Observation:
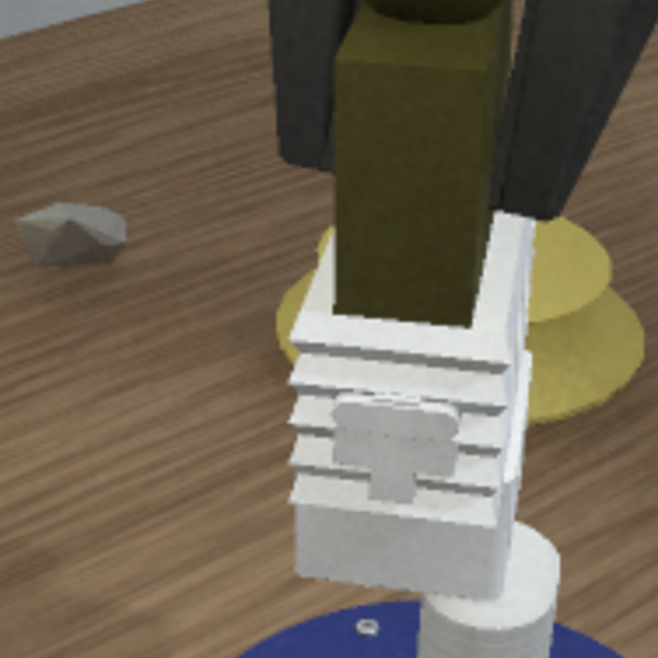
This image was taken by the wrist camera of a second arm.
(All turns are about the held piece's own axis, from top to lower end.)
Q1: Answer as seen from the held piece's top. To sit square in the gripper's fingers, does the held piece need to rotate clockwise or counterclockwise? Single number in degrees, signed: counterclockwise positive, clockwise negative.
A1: -18

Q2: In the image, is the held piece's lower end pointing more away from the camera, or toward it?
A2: away
